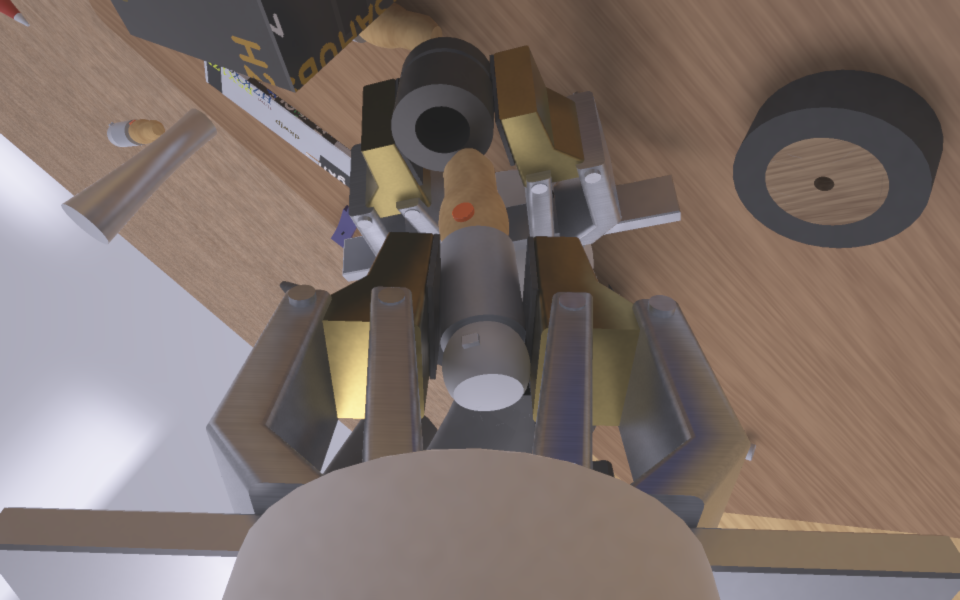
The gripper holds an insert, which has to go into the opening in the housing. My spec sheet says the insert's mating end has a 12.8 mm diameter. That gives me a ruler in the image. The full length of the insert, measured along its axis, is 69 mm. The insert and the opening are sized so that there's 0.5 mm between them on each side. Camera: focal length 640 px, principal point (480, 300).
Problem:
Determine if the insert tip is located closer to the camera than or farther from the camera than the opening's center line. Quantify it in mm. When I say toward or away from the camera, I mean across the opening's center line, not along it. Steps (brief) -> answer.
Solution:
Tip at (468, 160), opening at (442, 130)
Gap along the axis ≈ 2.2 mm
Pushed straight in, it lands at (468, 155)
Its miss has a component of 22.2 px farther from the camera
Scale that way ≈ 3.3 px/mm
Offset = 22.2 / 3.3 = 6.7 mm
=> Farther, 6.7 mm
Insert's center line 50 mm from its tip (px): (481, 314)
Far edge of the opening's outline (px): (441, 153)
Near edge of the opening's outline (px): (444, 106)
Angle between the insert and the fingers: 15°
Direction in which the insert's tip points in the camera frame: [-0.07, -0.77, 0.63]
